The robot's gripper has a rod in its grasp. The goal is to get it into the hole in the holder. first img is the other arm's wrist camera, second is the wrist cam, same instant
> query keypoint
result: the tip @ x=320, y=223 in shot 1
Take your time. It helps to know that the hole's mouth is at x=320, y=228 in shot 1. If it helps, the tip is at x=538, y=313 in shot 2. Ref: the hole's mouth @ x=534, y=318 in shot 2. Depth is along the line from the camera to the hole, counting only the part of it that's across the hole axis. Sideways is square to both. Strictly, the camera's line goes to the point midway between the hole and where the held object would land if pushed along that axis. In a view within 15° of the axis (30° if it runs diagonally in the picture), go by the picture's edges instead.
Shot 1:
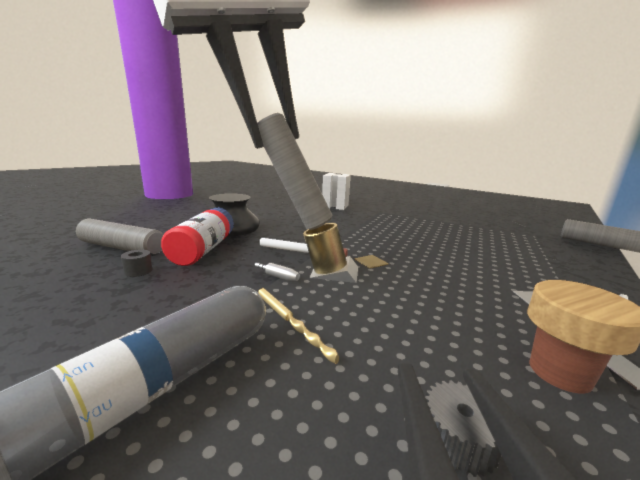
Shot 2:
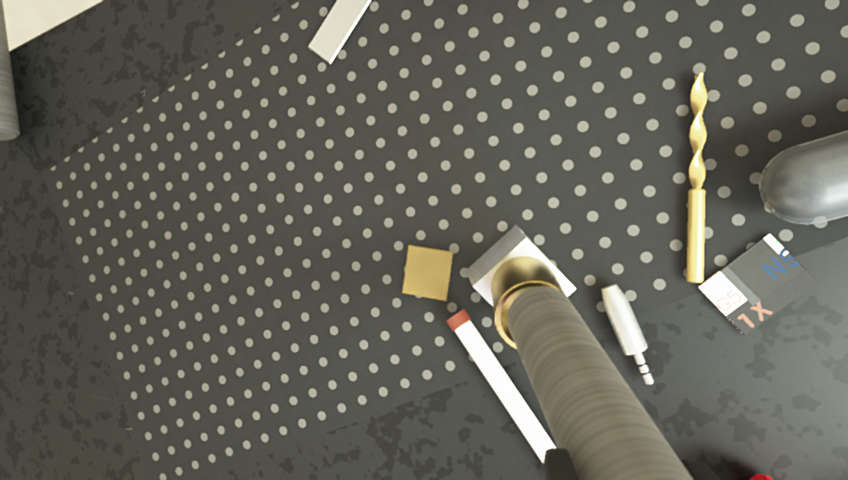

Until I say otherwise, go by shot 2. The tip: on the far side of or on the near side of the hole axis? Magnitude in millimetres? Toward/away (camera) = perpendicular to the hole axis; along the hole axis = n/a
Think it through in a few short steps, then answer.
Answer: Shot 2: tip at x=538, y=313, hole at x=534, y=318
Shot 1: tip at x=320, y=223, hole at x=320, y=228
Let g be the gap along the axis, d the offset away from shot 2's camera, and s the offset to the right in shot 2
s ≈ 1.8 mm
In shot 2 it looks -1.2 mm out along the axis: 0.4 g + 0.92 d - 0.01 s = -1.2
In shot 1 it looks 3.7 mm out along the axis: 0.97 g + 0.14 d - 0.18 s = 3.7
Solving: g = 4.6 mm, d = -3.3 mm
Final answer: Near side, 3.3 mm
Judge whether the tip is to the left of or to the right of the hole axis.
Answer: Right
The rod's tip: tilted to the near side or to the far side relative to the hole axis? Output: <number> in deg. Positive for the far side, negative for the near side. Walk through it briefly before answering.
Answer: If it were straight, the rod would be seen about 23° from end-on
It's seen about 34° from end-on
Its back end leans 34 - 23 = 11° to the far side, so its tip points to the near side
Final answer: -11
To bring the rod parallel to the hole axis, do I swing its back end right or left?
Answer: Left
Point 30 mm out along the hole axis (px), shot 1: x=309, y=192
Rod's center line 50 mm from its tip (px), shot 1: x=290, y=165
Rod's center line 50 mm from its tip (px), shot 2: x=589, y=409
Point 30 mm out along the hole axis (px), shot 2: x=546, y=356
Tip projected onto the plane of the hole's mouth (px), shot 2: x=536, y=308
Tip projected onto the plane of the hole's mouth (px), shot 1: x=322, y=229
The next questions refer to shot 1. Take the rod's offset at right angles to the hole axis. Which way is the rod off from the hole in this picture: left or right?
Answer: right
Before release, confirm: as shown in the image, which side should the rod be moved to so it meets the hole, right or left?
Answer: Left
